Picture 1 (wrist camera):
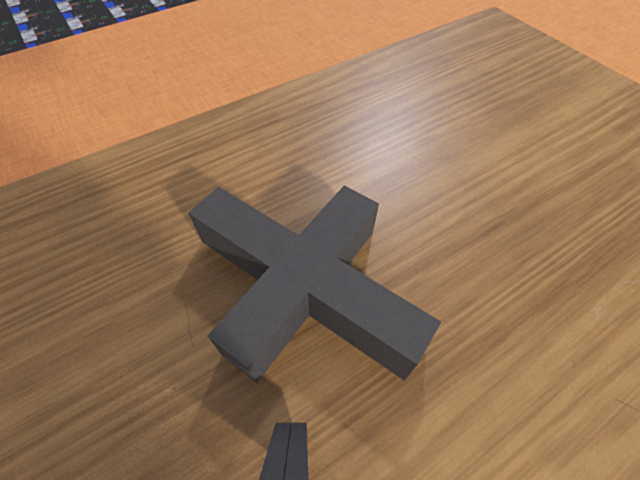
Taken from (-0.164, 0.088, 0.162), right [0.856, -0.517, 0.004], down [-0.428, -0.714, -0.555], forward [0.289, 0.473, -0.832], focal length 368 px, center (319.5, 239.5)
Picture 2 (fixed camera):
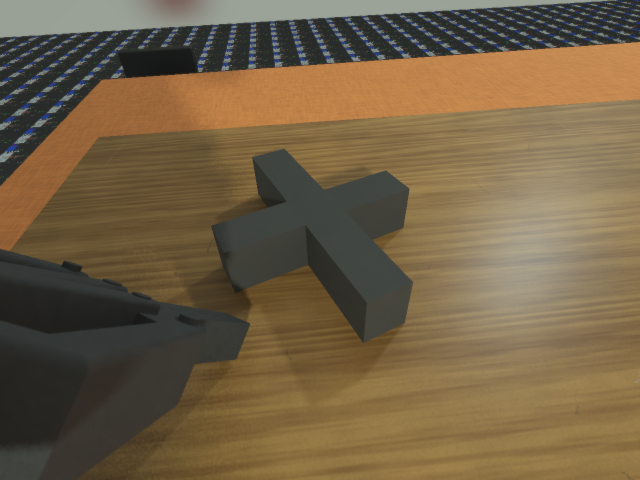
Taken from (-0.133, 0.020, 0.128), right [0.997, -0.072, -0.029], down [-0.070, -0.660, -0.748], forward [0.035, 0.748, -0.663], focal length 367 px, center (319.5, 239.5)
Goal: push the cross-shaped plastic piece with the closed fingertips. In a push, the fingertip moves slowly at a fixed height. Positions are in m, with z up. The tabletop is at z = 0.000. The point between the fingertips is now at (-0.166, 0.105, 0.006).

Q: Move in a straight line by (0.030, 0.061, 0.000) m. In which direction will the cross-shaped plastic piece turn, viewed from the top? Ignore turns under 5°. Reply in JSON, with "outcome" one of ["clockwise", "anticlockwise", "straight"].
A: {"outcome": "clockwise"}
